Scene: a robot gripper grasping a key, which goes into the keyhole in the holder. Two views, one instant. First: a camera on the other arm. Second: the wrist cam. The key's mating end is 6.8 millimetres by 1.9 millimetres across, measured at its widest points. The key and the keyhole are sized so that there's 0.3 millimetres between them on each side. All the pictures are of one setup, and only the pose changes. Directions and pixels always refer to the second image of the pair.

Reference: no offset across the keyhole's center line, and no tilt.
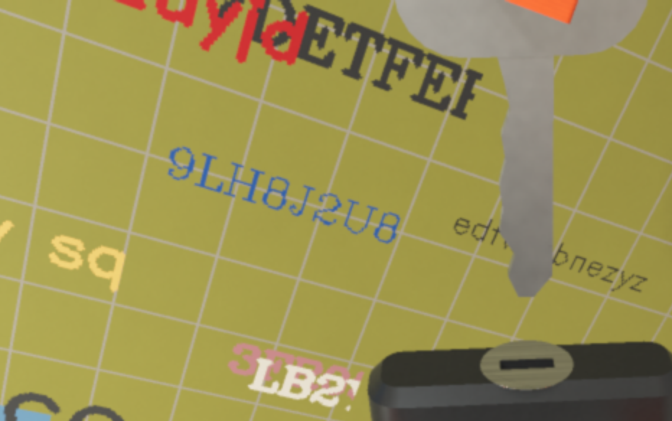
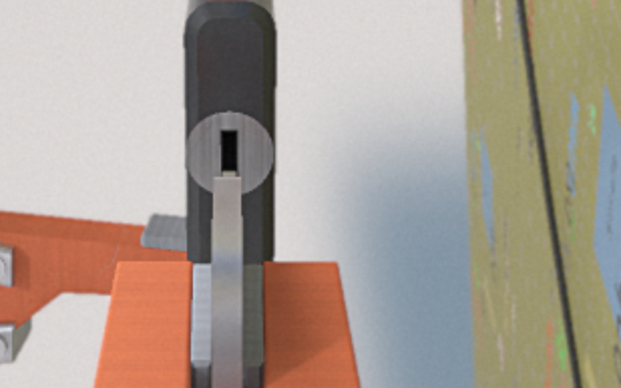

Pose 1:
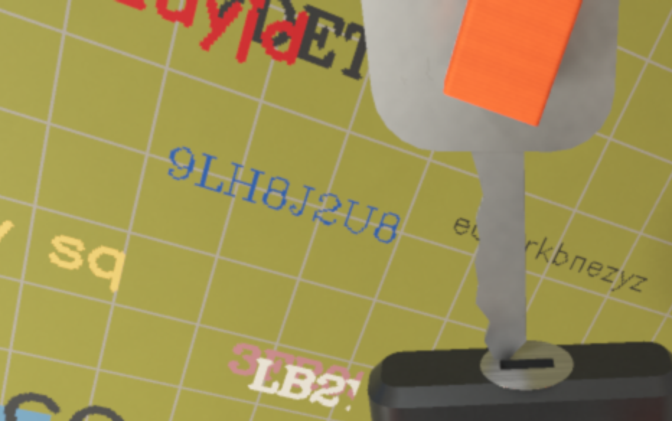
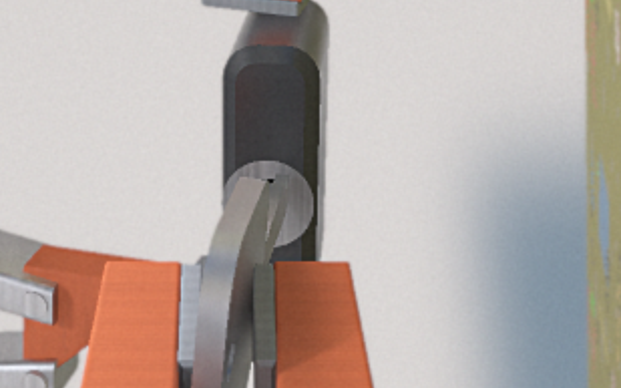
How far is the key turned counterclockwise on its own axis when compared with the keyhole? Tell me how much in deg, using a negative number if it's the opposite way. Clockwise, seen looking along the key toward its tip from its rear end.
-5
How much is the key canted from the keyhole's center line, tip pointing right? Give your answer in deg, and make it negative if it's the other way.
+3
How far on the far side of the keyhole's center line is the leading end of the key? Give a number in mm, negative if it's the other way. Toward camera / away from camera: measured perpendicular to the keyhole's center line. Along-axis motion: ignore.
-3.7
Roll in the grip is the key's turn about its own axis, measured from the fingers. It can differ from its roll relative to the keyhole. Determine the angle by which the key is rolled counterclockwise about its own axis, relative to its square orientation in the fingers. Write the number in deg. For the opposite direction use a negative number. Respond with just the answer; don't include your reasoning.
-5
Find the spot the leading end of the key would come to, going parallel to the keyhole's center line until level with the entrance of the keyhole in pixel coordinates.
(284, 182)
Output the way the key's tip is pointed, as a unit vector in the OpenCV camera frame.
[0.16, -0.38, 0.91]
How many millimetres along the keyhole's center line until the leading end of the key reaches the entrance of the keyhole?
0.2 mm
